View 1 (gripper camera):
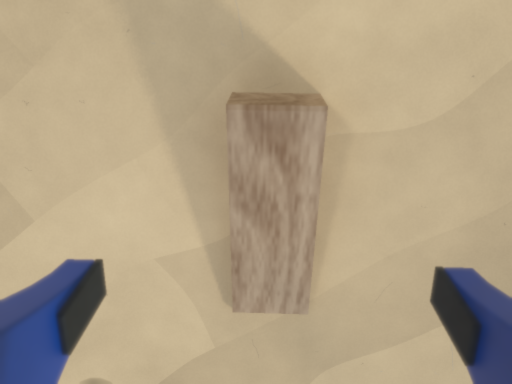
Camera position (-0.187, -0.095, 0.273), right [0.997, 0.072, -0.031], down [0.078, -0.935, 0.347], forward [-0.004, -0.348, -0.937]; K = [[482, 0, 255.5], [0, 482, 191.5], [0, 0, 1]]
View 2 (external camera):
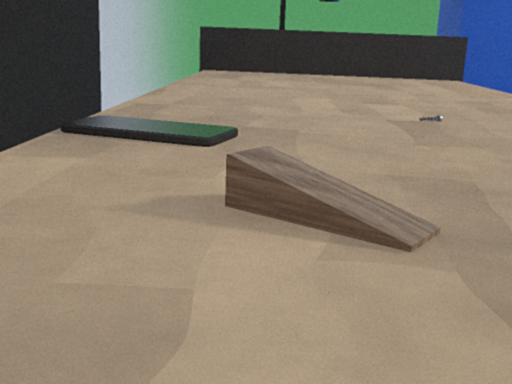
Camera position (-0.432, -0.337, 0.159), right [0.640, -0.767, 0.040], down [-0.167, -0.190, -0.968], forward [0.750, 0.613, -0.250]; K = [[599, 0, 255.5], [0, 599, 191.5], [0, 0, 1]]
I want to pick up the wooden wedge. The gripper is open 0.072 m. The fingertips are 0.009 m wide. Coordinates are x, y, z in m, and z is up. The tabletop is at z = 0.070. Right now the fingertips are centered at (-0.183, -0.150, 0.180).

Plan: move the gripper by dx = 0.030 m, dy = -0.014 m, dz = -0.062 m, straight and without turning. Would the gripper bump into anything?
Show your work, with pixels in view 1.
Path of the gripper's tip: (267, 279) to (351, 229)
Height above the table: 0.110 m to 0.048 m
Nothing is in the way.
Answer: No

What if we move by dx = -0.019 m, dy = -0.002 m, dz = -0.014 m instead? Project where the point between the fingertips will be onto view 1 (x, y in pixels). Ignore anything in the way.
(189, 253)

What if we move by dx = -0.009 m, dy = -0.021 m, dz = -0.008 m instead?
(226, 332)

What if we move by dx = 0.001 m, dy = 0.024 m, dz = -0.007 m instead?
(278, 165)
